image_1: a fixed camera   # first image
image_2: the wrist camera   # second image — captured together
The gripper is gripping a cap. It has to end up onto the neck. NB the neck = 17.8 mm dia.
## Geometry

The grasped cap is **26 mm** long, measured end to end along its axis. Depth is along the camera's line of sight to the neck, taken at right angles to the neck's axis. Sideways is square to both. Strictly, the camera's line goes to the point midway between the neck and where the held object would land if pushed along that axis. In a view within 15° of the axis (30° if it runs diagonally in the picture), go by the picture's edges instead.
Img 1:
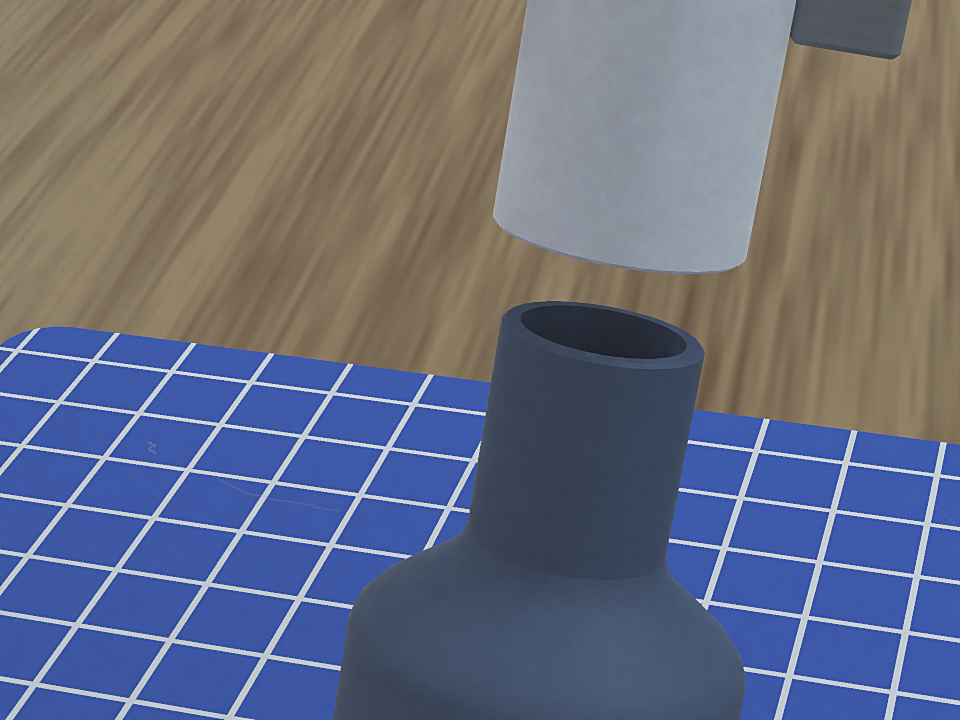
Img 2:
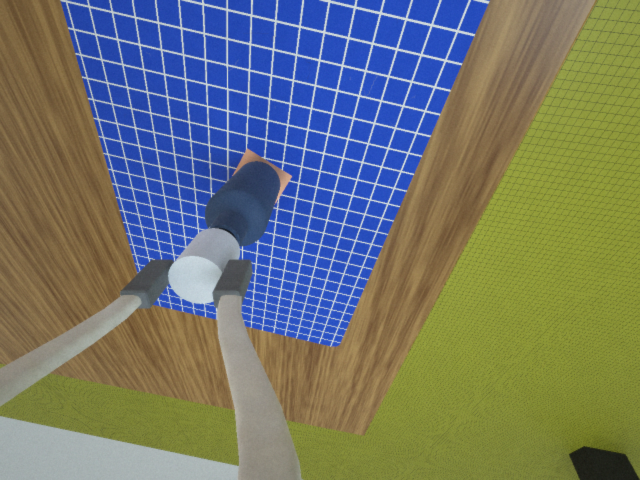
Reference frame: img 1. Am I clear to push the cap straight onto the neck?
Yes. It's lined up and straight, so push it straight on.
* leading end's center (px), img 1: [619, 237]
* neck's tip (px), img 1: [603, 331]
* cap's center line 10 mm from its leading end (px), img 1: [639, 122]
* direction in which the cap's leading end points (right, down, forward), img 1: [-0.15, 0.95, 0.29]
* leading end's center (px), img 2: [216, 249]
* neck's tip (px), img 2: [221, 241]
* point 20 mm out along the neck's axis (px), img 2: [209, 262]
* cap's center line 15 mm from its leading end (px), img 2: [206, 266]
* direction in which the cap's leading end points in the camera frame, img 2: [0.00, -0.42, 0.91]
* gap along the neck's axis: 8.4 mm
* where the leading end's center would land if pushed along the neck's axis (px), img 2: [221, 241]
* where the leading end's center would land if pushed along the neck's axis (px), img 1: [602, 330]
